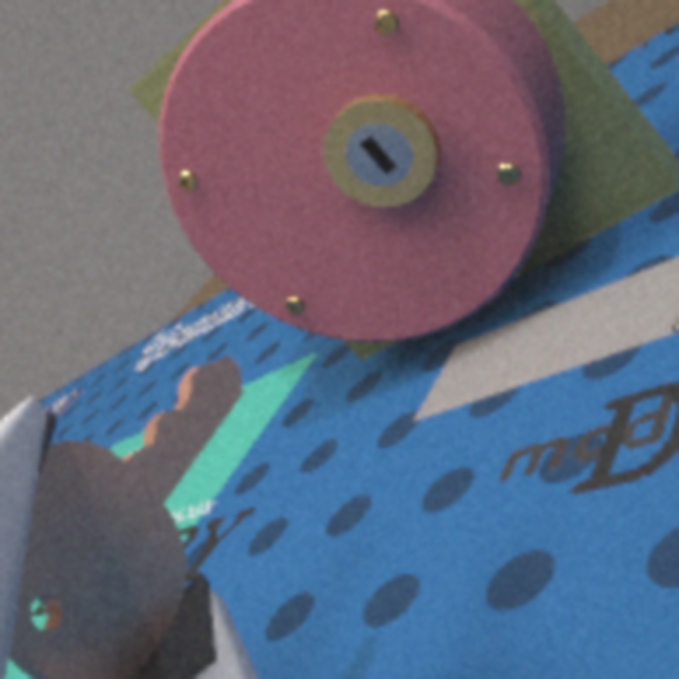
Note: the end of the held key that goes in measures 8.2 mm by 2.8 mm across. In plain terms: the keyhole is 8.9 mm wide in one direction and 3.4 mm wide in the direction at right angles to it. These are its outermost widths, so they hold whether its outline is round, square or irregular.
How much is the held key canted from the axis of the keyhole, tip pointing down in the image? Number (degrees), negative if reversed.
-7
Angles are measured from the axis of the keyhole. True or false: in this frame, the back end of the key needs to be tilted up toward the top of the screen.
True
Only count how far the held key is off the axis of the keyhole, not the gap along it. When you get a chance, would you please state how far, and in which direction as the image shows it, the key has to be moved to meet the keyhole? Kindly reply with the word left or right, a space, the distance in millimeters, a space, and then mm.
right 1.5 mm
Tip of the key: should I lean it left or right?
Left.
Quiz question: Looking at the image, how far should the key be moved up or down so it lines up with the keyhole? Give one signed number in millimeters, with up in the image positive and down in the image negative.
-1.3 mm
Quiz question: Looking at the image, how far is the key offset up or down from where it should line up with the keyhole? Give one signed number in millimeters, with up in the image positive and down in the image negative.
+1.3 mm
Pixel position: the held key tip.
[228, 364]
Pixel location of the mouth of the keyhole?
[378, 155]
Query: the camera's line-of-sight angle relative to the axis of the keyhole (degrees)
27
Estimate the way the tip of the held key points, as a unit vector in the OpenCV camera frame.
[0.51, -0.57, 0.65]
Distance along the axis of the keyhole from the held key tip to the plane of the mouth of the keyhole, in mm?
82.4 mm
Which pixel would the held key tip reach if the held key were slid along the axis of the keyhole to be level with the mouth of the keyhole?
[372, 148]
